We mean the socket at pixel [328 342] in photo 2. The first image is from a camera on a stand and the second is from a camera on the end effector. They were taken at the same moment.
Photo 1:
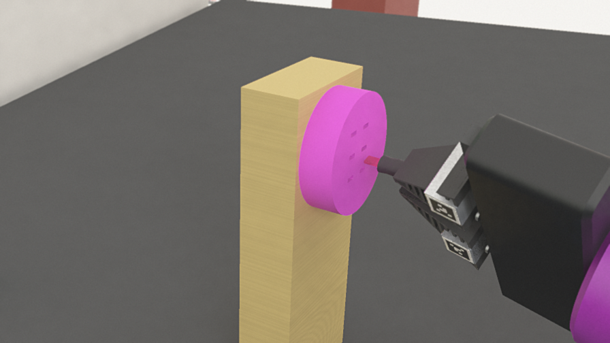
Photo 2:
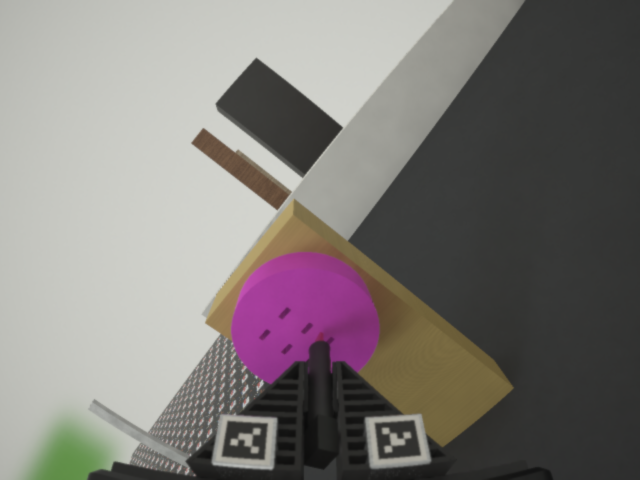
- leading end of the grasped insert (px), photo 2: (319, 336)
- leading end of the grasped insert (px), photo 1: (366, 159)
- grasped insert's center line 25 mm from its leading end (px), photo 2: (319, 377)
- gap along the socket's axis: 1.5 mm
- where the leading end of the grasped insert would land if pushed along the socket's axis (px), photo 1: (363, 158)
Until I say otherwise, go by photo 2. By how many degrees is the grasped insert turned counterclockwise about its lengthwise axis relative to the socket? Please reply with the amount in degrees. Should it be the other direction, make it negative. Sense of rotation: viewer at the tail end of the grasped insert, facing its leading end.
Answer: 15.2
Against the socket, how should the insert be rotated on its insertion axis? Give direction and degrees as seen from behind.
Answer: Clockwise 15.2°
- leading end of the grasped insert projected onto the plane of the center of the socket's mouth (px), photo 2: (319, 334)
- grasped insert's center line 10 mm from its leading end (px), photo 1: (383, 164)
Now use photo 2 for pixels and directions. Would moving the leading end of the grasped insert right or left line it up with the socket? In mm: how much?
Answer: 3.7 mm right
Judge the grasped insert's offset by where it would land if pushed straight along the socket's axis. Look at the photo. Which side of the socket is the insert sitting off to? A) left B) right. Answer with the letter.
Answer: A
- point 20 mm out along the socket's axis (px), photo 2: (332, 371)
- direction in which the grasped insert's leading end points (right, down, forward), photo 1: [-0.83, -0.26, 0.49]
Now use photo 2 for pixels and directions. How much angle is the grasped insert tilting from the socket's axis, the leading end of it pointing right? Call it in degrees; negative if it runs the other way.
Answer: 3.0
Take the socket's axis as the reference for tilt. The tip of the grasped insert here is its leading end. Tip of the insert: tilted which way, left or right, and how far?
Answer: 3.0° to the right
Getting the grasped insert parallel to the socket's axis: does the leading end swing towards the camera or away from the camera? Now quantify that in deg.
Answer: 3.1° away
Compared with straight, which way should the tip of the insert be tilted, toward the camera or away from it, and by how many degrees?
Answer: Away from the camera, 3.1°
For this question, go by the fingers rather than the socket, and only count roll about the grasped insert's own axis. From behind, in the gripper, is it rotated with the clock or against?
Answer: with
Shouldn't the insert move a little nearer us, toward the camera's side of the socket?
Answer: No
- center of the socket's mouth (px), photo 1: (362, 169)
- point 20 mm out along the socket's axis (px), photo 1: (398, 178)
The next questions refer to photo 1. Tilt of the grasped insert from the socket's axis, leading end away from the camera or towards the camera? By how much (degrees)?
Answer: 3.9° away
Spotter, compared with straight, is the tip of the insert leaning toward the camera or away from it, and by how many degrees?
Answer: Away from the camera, 3.9°
